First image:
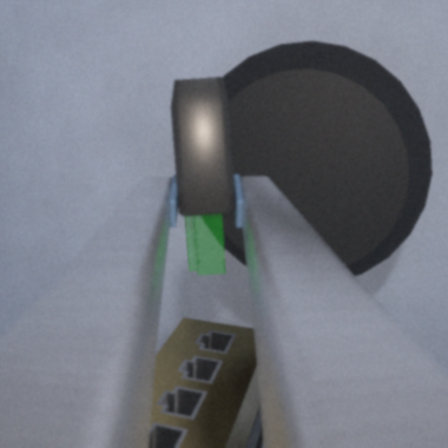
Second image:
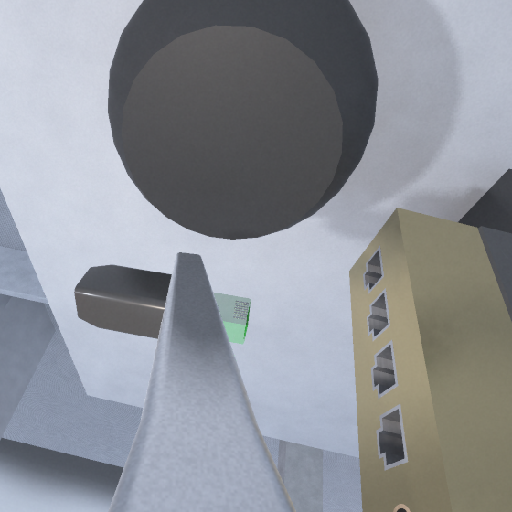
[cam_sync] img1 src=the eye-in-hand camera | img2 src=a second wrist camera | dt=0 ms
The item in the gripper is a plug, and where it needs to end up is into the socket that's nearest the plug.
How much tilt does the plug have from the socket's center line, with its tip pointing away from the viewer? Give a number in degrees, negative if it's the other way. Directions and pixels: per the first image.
-1
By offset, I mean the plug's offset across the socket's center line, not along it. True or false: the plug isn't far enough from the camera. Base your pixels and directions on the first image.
True
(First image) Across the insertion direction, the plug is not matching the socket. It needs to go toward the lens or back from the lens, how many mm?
Back from the lens, 1 mm.
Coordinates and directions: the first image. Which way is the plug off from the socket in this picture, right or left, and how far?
Right, 5 mm
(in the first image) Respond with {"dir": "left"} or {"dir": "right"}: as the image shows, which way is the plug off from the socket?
{"dir": "right"}
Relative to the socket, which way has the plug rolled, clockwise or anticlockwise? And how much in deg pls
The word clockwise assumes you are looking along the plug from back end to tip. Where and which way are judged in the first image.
anticlockwise, 15°
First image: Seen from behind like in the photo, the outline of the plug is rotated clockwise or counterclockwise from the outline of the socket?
counterclockwise
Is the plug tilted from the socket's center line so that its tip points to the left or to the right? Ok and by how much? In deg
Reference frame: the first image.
right, 7°
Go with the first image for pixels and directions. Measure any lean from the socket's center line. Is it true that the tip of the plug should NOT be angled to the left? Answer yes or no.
no
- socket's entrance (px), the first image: (184, 402)
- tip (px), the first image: (211, 267)
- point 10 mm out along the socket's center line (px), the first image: (185, 371)
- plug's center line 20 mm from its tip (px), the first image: (205, 187)
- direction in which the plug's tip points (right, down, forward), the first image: [0.07, 0.98, 0.16]
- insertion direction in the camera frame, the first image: [-0.05, 0.98, 0.19]
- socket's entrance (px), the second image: (385, 369)
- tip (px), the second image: (247, 321)
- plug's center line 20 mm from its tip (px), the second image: (174, 308)
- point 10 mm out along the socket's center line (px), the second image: (350, 360)
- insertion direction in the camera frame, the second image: [0.97, 0.25, -0.02]
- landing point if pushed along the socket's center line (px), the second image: (397, 359)
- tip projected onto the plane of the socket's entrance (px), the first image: (203, 405)
